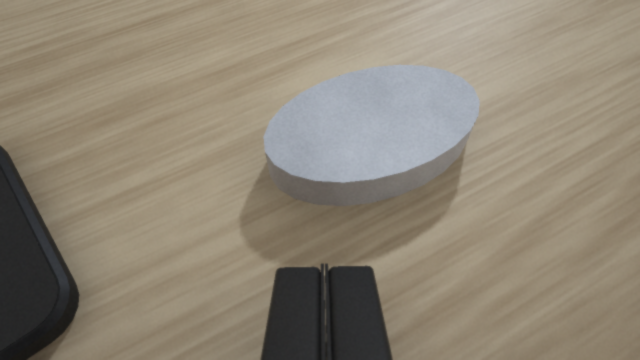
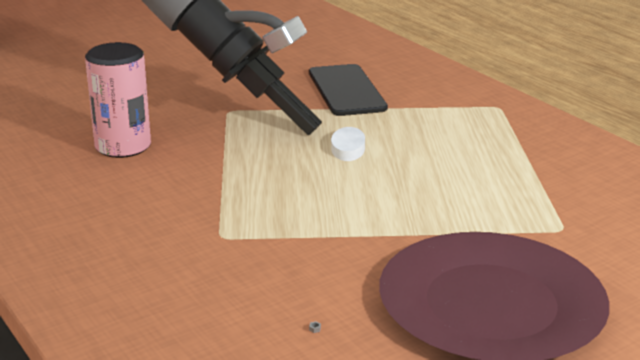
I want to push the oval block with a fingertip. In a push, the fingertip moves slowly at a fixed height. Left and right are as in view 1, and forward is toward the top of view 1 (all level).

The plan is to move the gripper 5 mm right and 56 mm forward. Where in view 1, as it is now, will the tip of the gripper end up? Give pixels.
(339, 114)

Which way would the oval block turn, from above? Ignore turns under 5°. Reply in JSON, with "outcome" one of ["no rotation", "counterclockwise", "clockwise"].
{"outcome": "clockwise"}
